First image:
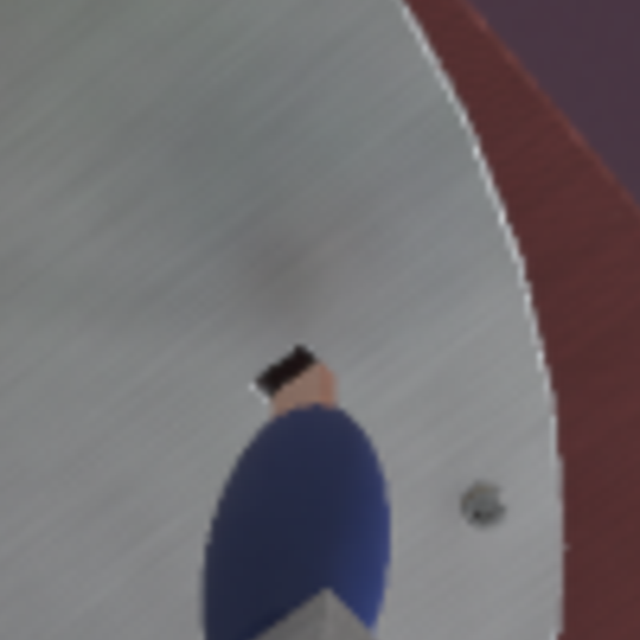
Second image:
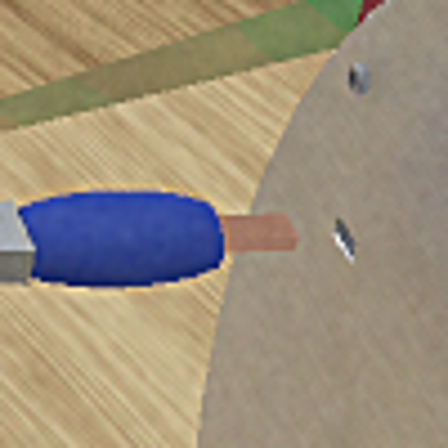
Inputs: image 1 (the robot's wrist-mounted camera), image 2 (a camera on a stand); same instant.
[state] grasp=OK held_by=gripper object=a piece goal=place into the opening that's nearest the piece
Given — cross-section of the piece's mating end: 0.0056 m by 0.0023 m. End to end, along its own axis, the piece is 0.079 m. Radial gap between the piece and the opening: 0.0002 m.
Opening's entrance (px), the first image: (287, 374)
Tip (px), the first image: (305, 385)
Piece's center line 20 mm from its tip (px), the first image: (299, 509)
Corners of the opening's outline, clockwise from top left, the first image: (253, 382), (302, 346), (321, 366), (271, 402)
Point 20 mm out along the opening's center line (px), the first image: (278, 492)
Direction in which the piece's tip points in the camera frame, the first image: [-0.01, -0.27, 0.96]
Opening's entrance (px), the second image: (344, 238)
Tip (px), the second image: (290, 231)
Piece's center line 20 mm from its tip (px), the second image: (153, 237)
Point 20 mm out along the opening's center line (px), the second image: (207, 244)
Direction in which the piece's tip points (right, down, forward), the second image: [0.98, -0.03, 0.17]
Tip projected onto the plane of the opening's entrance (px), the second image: (335, 229)
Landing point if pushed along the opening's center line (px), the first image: (307, 350)
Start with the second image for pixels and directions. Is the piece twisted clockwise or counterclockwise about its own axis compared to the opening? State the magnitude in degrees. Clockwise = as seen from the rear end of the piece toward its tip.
Unclear from this view: probably between 20° clockwise and 8° counterclockwise. A closer look or another angle would help.
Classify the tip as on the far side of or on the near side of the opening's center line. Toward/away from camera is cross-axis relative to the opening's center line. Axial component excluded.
Far side
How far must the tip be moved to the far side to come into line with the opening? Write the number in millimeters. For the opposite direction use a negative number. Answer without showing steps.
-3
